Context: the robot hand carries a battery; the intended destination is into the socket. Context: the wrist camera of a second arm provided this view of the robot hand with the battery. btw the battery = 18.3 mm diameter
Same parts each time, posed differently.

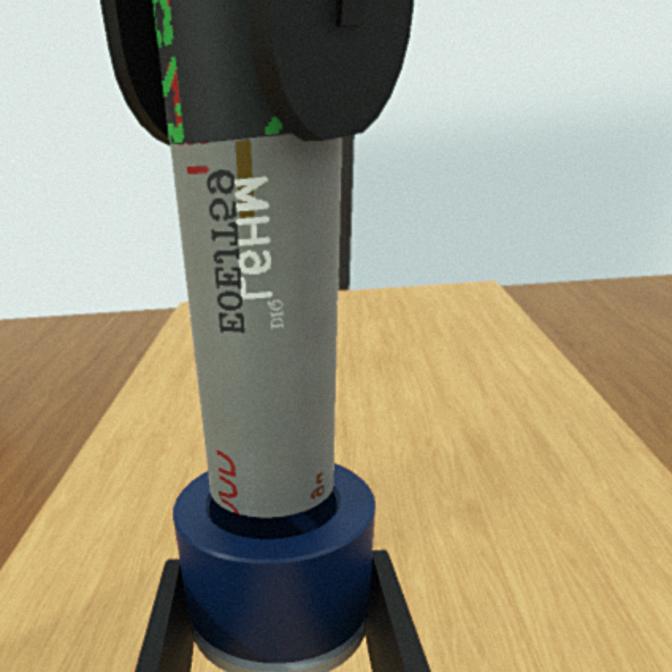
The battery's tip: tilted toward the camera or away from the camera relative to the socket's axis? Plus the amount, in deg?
0.0°
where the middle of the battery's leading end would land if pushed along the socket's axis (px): (272, 500)
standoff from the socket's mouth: 2.6 mm

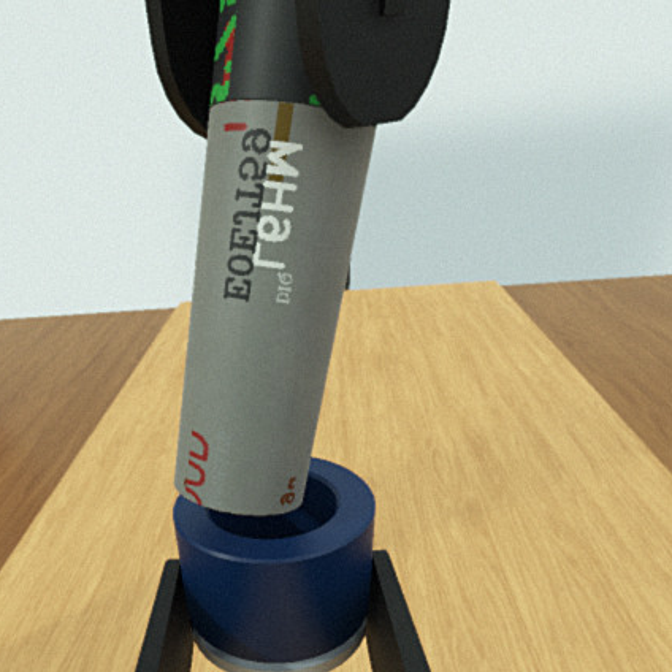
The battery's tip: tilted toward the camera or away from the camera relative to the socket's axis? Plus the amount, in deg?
toward, 10.9°
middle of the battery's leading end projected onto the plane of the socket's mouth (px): (240, 519)
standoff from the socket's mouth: 4.7 mm

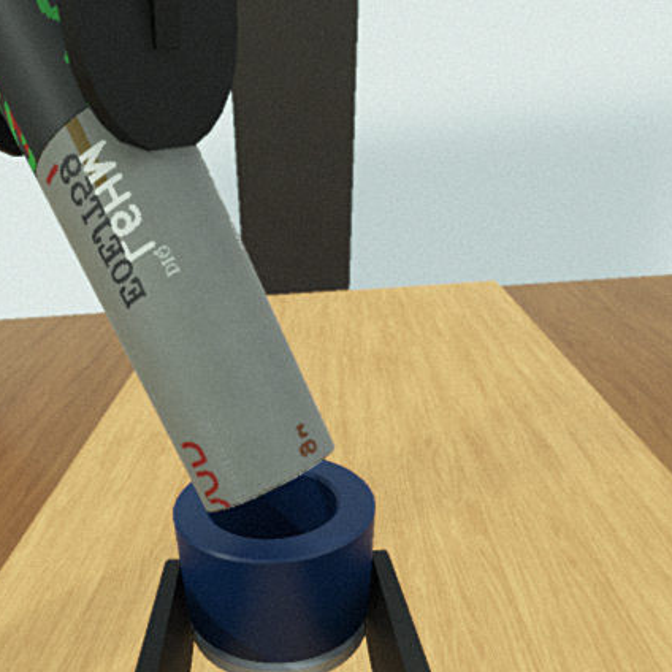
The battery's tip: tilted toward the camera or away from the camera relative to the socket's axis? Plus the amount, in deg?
toward, 22.3°
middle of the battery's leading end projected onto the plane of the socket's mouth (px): (273, 539)
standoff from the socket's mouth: 9.3 mm

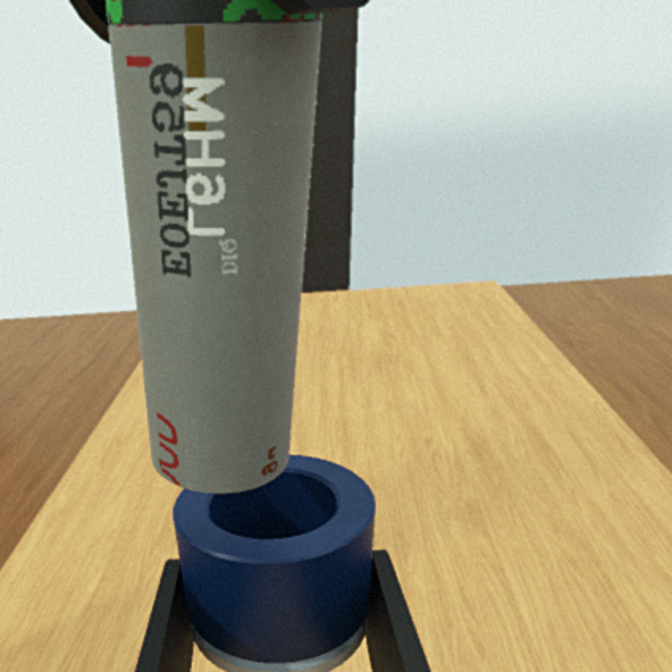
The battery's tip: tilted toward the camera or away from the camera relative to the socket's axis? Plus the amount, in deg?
away, 4.6°
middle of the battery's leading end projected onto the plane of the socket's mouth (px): (227, 526)
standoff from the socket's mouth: 11.4 mm

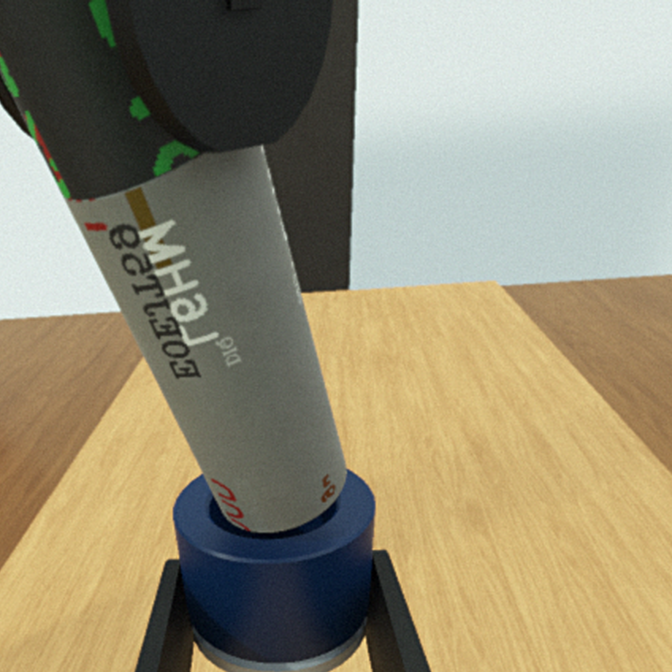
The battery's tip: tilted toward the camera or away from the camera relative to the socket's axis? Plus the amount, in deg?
away, 13.5°
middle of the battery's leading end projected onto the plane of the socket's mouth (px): (282, 517)
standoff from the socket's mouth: 5.6 mm

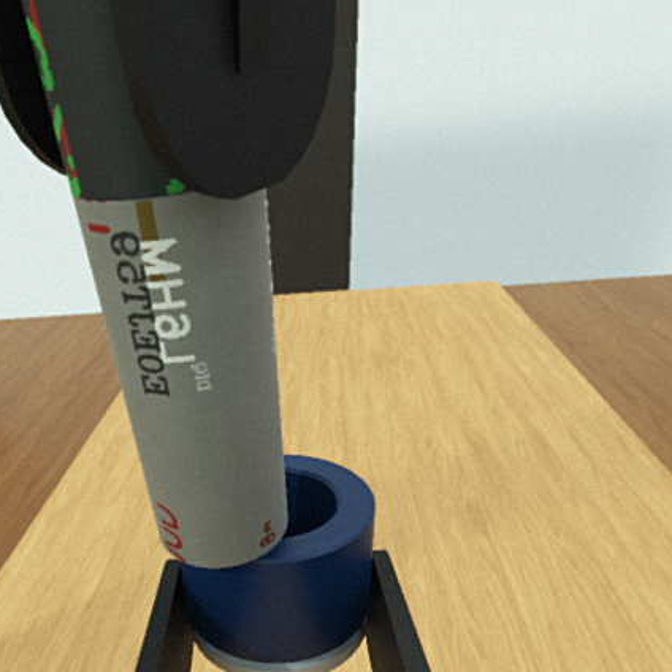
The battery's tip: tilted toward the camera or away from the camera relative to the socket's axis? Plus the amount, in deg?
away, 6.0°
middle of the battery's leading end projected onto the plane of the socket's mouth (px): (223, 531)
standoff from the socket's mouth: 1.1 mm

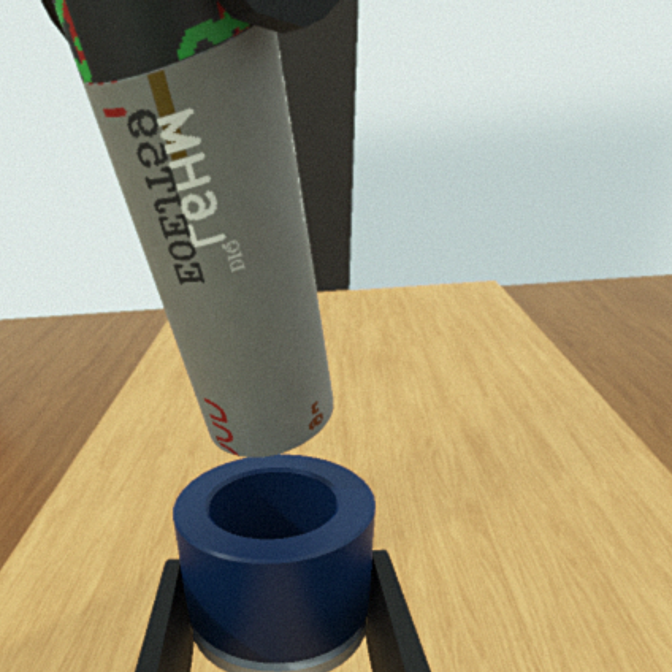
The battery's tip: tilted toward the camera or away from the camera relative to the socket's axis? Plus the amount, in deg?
away, 13.5°
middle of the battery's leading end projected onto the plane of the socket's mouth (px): (273, 489)
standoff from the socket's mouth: 12.3 mm

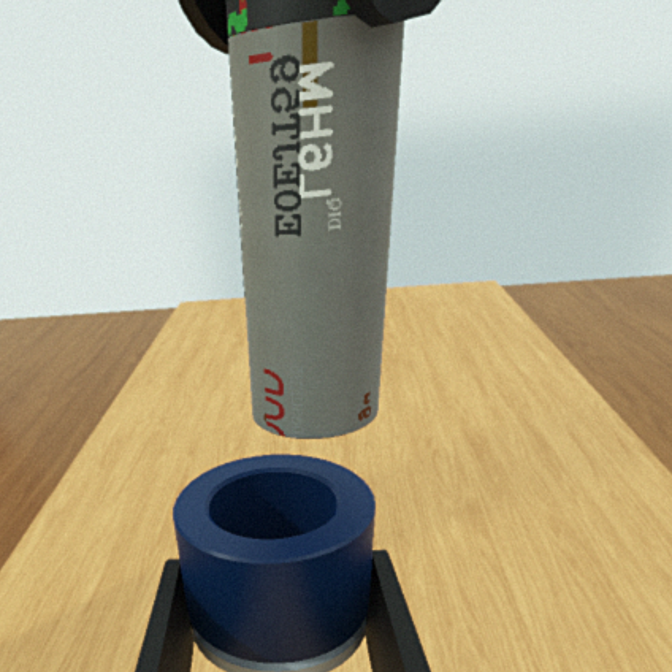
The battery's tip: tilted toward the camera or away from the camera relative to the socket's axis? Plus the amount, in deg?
0.0°
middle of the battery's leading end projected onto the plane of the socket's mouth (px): (314, 477)
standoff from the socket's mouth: 10.8 mm
